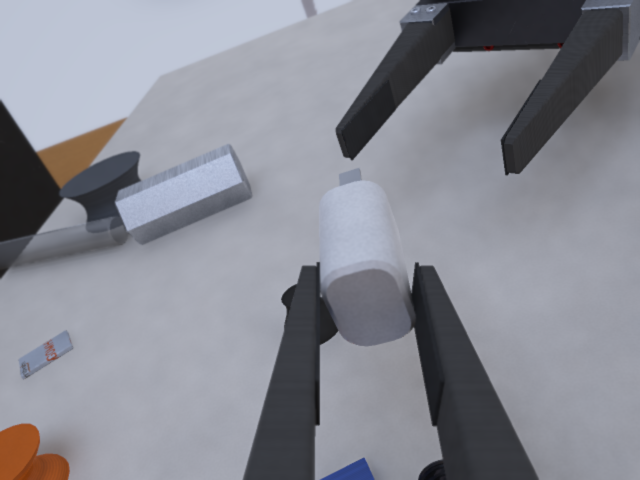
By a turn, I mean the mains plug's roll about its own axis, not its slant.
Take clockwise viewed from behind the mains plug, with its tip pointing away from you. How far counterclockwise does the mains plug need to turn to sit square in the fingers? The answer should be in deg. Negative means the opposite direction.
-20
